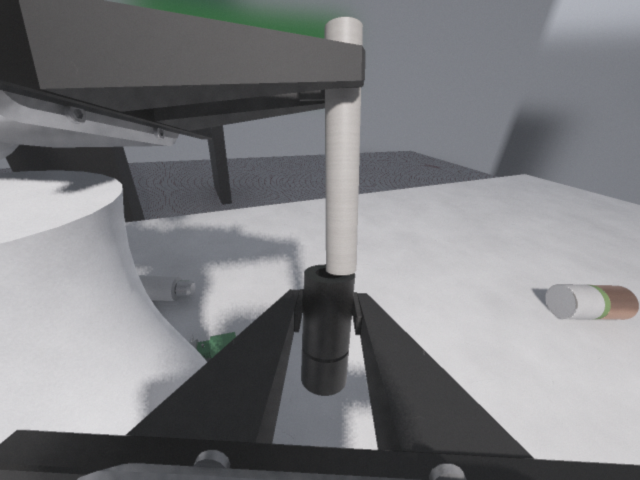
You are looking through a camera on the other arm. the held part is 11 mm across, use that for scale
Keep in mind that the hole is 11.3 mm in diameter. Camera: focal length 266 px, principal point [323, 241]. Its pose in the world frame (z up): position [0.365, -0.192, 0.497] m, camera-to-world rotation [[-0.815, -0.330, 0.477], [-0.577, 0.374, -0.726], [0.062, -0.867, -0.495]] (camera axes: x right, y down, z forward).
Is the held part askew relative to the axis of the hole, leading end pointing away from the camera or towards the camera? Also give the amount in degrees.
0°
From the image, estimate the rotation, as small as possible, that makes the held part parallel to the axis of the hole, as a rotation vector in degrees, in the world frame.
[1, -3, -1]
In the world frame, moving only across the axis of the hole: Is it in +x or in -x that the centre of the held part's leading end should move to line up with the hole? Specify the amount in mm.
+x, 8.4 mm
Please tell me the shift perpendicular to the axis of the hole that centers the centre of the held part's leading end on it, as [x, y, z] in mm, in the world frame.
[8.4, -5.9, -2.6]
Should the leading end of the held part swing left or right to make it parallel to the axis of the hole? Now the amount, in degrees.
left, 3°
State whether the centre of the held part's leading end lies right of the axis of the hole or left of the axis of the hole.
right
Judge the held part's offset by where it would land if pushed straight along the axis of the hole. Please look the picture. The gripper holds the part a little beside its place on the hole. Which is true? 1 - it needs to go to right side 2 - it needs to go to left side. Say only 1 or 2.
2
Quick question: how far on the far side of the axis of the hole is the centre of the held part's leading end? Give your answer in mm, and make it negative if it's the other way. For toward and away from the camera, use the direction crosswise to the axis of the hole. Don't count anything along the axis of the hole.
-9.7
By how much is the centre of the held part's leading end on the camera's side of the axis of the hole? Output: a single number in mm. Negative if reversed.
+9.7
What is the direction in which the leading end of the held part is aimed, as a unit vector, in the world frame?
[-0.21, 0.18, -0.96]
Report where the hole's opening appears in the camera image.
[329, 272]
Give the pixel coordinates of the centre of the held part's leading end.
[341, 269]
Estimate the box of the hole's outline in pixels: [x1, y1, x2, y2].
[315, 267, 343, 278]
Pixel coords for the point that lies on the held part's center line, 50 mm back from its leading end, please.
[342, 118]
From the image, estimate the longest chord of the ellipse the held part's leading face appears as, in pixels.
31 px
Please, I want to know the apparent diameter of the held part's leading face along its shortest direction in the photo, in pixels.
11 px
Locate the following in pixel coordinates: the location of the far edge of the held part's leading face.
[341, 264]
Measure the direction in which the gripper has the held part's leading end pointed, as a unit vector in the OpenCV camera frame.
[0.01, 0.97, 0.25]
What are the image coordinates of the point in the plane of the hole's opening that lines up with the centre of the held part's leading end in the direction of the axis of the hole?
[340, 283]
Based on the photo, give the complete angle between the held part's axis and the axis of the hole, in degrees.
3°
